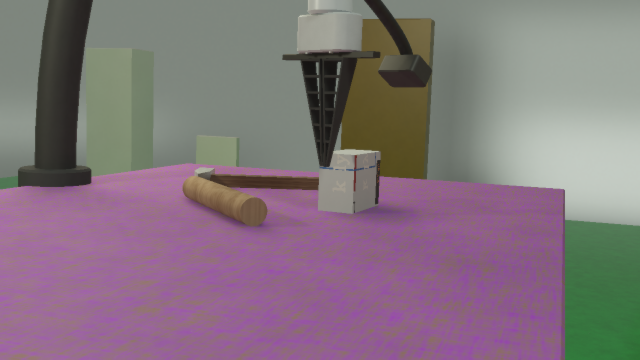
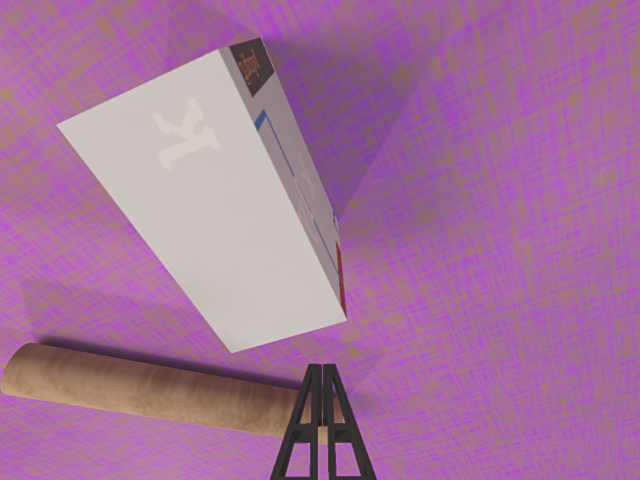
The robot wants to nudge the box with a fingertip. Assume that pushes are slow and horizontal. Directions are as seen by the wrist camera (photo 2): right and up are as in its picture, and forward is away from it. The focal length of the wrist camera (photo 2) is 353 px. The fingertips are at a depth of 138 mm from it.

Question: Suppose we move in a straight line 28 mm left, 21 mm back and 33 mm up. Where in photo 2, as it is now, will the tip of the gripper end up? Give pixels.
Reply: [237, 289]

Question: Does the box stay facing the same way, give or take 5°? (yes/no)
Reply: no

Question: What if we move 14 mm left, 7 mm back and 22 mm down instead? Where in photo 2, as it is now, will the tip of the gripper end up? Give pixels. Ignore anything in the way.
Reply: [285, 432]

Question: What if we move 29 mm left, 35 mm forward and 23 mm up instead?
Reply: [261, 294]
